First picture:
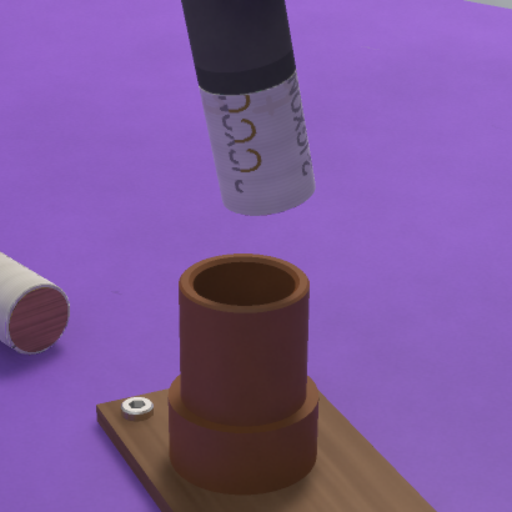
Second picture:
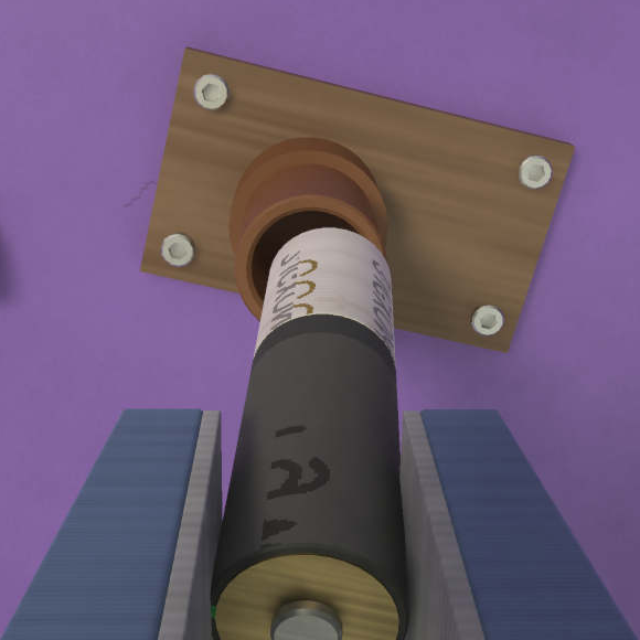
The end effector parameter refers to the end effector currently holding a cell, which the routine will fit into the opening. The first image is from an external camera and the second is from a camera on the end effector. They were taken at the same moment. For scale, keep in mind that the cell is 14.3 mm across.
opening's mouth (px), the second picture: [311, 270]
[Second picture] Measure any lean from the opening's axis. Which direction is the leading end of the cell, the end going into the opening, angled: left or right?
right
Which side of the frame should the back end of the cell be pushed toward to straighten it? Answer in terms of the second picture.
Right
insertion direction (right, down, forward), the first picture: [-0.04, 0.87, 0.50]
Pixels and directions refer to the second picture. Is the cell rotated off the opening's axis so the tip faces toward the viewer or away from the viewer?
toward
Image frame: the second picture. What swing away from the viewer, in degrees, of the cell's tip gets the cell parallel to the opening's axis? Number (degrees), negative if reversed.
10
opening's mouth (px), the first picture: [244, 280]
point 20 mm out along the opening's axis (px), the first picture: [245, 159]
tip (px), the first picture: [269, 195]
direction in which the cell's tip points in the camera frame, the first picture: [0.13, 0.83, 0.55]
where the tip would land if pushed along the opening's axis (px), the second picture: [325, 246]
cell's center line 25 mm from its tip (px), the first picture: [240, 38]
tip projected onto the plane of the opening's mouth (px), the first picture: [268, 279]
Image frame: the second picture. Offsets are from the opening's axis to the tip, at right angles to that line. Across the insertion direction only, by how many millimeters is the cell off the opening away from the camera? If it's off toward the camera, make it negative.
-3 mm
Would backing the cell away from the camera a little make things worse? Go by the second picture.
No
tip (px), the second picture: [330, 281]
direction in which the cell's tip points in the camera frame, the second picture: [0.03, -0.46, 0.89]
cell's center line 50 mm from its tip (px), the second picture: [307, 623]
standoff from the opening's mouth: 14 mm
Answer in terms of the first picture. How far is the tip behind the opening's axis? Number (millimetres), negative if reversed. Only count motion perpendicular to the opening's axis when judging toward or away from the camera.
1
